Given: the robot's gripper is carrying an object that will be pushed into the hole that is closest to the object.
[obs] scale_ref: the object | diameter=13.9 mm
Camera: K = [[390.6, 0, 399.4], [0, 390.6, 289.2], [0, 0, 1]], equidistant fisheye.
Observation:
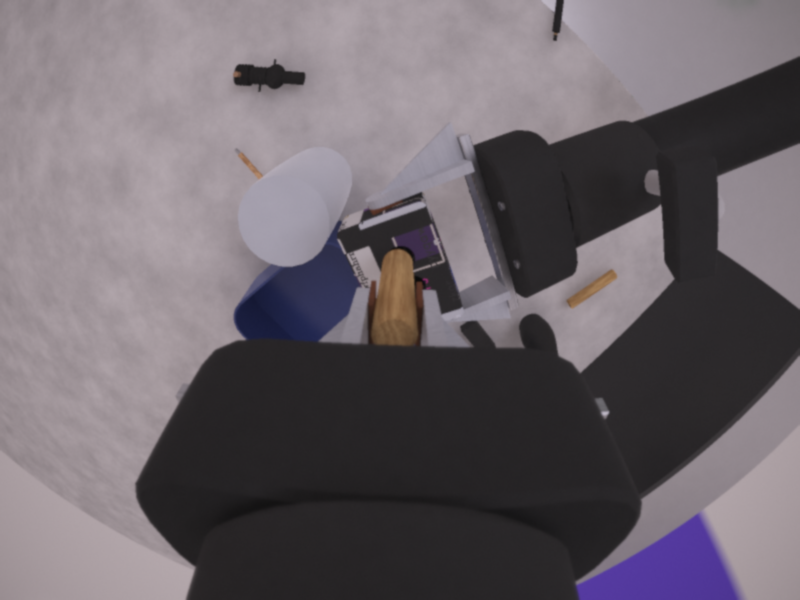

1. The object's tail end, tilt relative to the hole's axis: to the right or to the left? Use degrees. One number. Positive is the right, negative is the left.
0

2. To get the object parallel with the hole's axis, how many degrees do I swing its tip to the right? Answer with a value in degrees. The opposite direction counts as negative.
0

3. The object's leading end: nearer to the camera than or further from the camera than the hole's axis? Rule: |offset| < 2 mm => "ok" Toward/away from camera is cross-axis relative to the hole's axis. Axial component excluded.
Nearer

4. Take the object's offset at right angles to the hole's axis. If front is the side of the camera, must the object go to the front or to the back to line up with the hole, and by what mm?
To the back, 2.5 mm.

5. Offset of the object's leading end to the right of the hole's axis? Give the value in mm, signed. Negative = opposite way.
-1.5

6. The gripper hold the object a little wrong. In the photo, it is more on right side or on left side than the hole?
Left side

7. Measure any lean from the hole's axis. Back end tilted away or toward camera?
toward

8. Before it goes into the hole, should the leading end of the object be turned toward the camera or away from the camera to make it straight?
toward
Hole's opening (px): (400, 259)
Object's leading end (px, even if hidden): (397, 262)
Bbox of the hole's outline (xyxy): [386, 245, 415, 272]
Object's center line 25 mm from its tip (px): (396, 280)
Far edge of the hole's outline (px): (400, 272)
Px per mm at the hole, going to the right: 2.0
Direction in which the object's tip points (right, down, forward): [0.01, -0.36, 0.93]
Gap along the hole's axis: 10.0 mm
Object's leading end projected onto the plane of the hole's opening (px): (397, 254)
